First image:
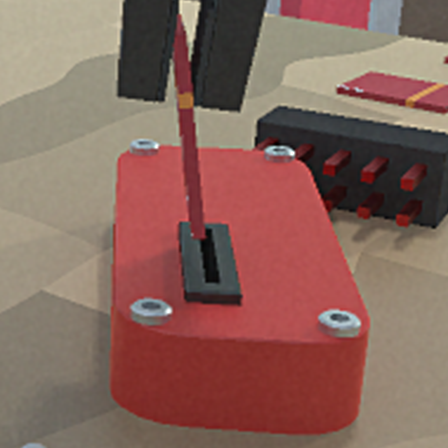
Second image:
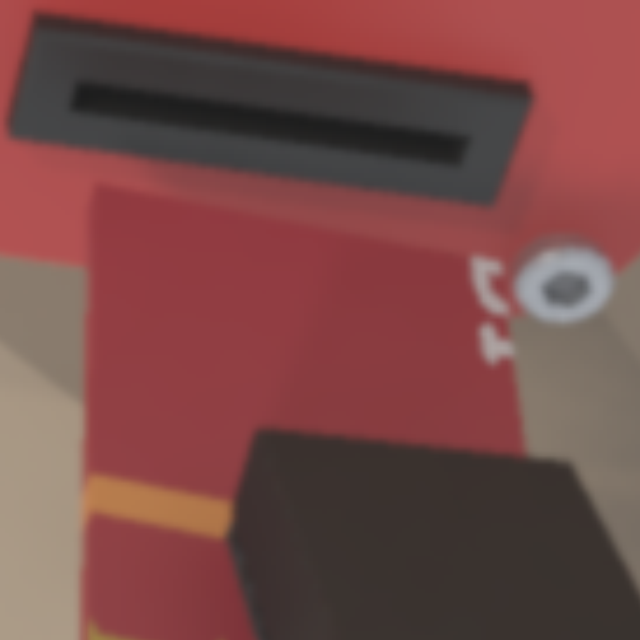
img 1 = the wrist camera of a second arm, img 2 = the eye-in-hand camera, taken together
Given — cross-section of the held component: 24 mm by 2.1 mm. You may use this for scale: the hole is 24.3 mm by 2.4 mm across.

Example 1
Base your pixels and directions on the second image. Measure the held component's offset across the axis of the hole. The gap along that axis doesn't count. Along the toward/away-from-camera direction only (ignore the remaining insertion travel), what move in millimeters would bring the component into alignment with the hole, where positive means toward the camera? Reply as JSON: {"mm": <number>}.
{"mm": 2.8}
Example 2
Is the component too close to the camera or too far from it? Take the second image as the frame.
Too far
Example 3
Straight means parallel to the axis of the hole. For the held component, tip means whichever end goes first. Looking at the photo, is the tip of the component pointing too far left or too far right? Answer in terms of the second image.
It's pointing too far right.
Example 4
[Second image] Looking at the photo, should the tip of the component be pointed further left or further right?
It should be pointed further left.
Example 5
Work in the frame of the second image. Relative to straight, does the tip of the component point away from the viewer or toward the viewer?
toward
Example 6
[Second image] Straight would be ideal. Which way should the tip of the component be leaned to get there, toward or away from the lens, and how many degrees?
Away from the lens, 6.1°
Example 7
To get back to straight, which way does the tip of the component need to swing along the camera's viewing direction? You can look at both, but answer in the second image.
Away from the camera
